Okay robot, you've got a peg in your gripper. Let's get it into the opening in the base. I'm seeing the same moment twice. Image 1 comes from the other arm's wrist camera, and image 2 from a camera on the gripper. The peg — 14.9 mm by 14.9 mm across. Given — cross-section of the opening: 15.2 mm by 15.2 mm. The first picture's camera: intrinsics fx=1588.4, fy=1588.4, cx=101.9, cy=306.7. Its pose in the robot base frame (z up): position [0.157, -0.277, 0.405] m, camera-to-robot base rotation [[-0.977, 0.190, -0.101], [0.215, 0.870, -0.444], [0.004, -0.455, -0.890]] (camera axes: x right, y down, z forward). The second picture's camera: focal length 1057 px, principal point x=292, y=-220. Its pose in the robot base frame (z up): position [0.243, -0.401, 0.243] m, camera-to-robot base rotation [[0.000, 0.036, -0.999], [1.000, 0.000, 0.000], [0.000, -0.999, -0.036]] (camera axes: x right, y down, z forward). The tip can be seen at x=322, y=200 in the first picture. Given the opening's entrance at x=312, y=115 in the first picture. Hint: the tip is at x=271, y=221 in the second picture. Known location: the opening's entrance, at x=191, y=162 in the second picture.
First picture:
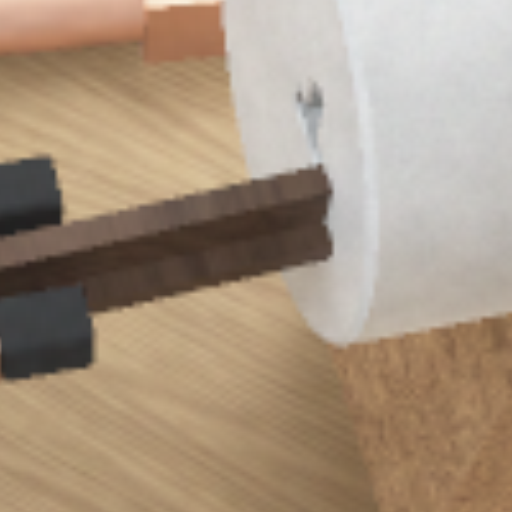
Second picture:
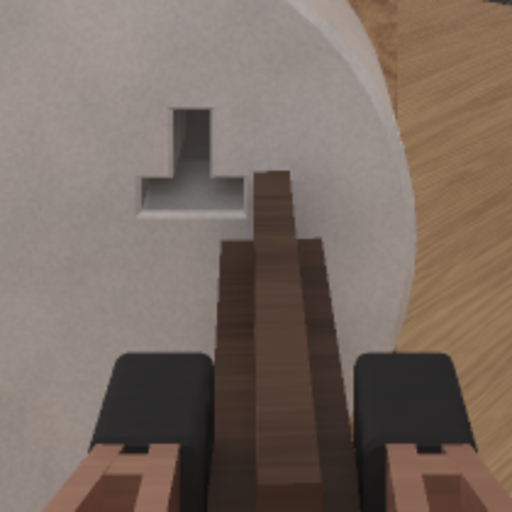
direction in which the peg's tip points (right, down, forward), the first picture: [0.97, -0.23, 0.12]
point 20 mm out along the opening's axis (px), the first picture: x=196, y=136
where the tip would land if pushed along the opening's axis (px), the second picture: x=271, y=219
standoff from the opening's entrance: 0 mm
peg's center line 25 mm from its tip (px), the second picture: x=276, y=312
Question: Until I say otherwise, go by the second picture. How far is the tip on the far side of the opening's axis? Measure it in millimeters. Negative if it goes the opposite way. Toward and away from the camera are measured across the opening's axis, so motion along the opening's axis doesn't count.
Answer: 7
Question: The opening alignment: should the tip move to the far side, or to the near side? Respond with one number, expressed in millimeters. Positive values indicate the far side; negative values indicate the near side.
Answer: -7
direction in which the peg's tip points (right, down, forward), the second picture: [-0.04, -0.04, 1.00]
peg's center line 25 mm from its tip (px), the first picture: x=180, y=233
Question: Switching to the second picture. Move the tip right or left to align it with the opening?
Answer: left
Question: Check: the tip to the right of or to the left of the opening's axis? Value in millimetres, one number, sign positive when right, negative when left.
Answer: 13
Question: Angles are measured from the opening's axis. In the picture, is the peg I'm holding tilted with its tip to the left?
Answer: Yes
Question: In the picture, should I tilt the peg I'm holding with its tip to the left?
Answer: No
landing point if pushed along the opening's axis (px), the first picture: x=324, y=200
